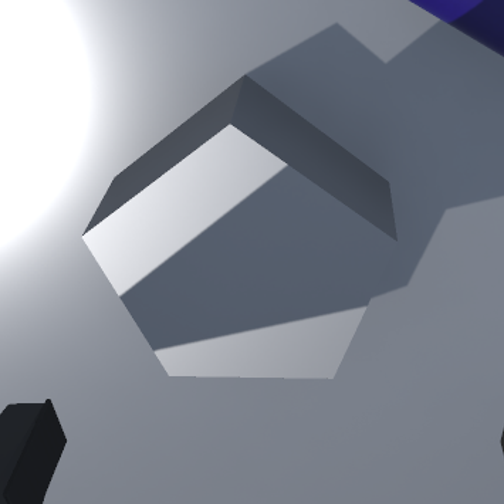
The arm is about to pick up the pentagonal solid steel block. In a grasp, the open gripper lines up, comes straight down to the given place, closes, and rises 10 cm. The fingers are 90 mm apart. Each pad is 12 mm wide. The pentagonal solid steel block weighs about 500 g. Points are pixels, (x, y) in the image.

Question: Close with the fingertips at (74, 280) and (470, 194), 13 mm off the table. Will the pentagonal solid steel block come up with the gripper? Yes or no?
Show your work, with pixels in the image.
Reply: Way in: clear.
The fingers overlap it by 13 mm from their tips.
Width at the pads: 58 mm
Once gripped, the pads press on it head-on.
Weight: about 500 g
Center of mass: (249, 249), 3 mm horizontally from the middle of where it's gripped
The pads can hold that.
Answer: Yes
